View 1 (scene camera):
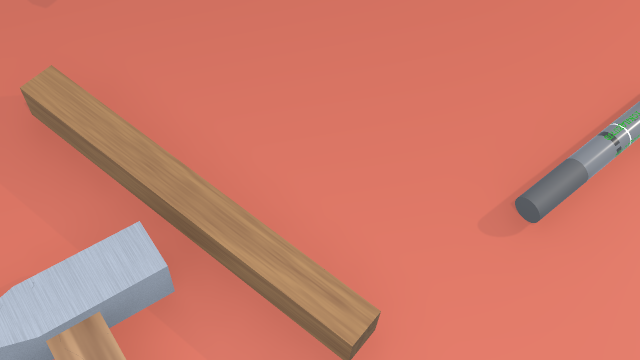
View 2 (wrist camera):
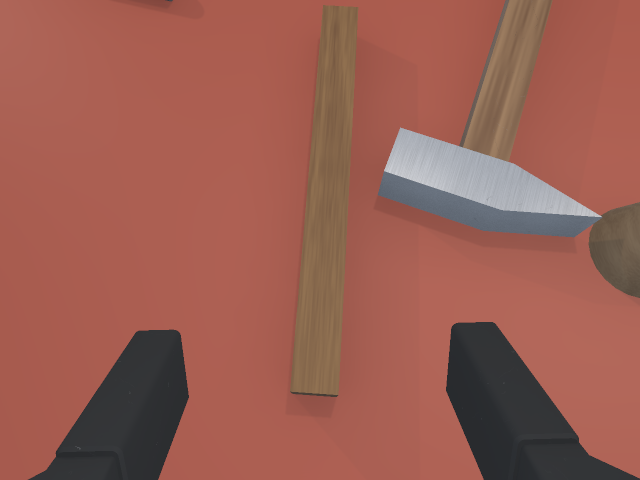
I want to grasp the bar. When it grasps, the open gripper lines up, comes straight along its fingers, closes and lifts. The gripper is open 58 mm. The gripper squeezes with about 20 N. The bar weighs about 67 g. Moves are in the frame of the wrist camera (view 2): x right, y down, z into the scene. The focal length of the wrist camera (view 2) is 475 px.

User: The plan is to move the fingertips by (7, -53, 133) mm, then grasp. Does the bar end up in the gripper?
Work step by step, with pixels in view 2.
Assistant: Open fingertips: (274, 188) and (390, 186)
Their height above the table: 30 mm
Way in: clear.
Between the pads: nothing. They close 2 mm short of it.
Answer: No

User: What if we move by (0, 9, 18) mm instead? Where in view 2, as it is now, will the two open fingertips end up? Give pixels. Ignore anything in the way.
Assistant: (204, 383) and (429, 377)

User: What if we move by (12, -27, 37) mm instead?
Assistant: (259, 242) and (453, 238)

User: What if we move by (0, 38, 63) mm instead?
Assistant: (236, 426) and (399, 421)
